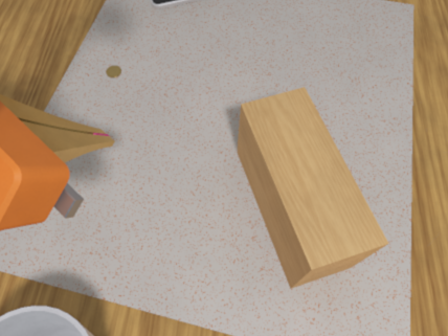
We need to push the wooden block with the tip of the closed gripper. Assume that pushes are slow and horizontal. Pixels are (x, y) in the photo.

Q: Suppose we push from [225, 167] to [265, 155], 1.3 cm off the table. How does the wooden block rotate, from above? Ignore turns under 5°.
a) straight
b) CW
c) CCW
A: b
